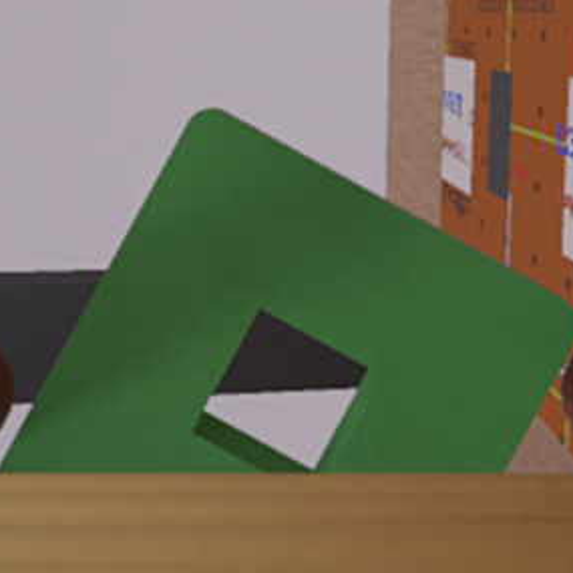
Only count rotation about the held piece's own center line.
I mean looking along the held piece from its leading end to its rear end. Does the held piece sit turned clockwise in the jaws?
No
